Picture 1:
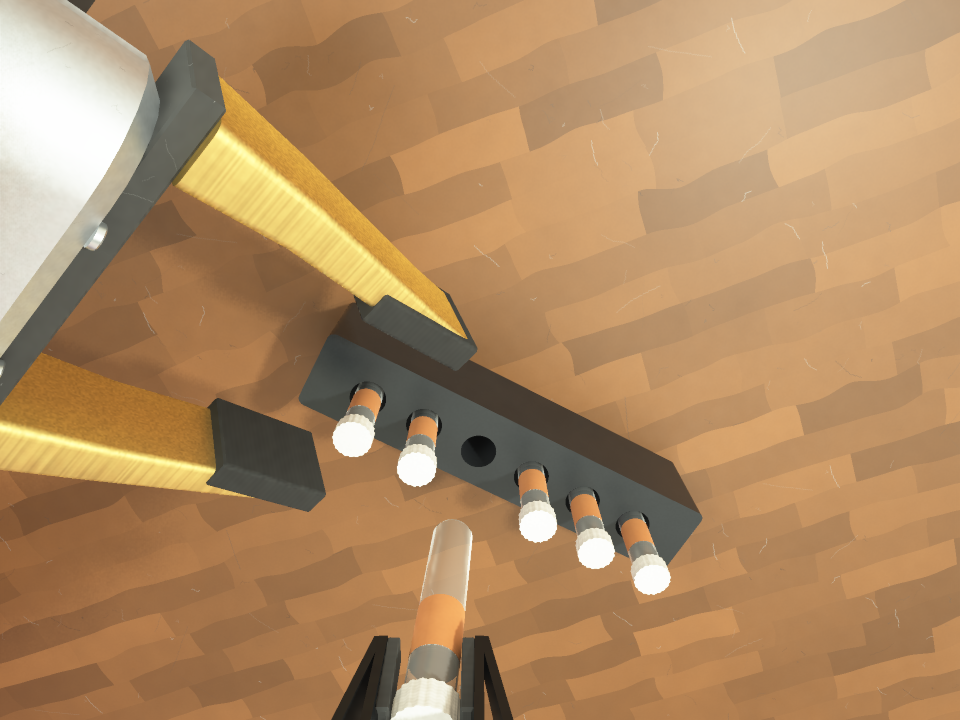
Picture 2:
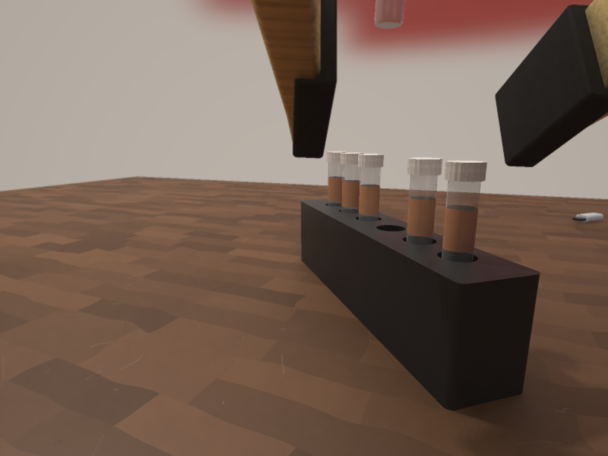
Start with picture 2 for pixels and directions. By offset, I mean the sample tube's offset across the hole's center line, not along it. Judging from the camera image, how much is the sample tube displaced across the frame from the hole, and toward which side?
4.4 mm toward the left
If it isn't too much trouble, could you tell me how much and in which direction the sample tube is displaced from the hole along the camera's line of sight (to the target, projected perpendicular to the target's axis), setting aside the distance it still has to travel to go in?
17.9 mm toward the camera
